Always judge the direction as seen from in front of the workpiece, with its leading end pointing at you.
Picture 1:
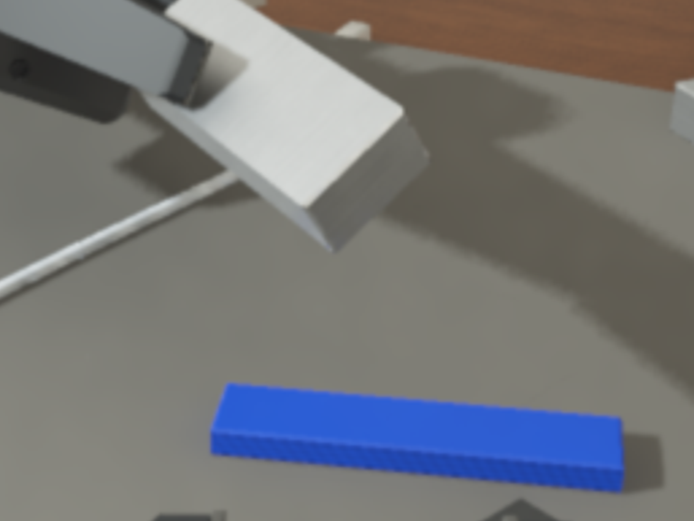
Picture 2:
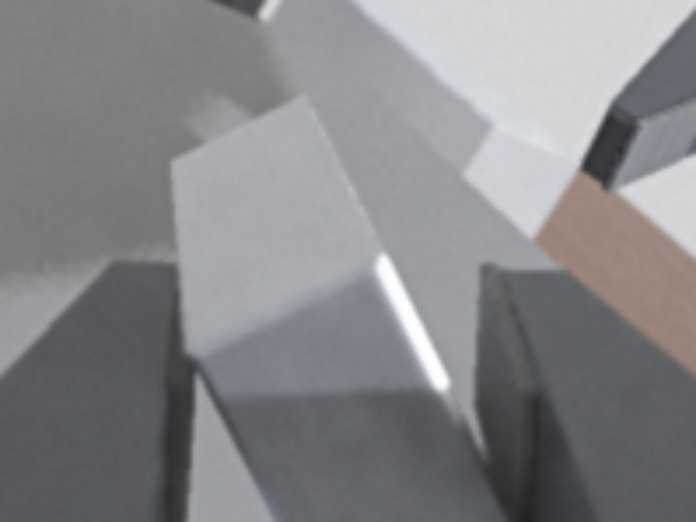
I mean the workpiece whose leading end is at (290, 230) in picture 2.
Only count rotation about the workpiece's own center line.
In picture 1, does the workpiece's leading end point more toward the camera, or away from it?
Toward
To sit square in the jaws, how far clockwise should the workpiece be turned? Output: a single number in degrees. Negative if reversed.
-27
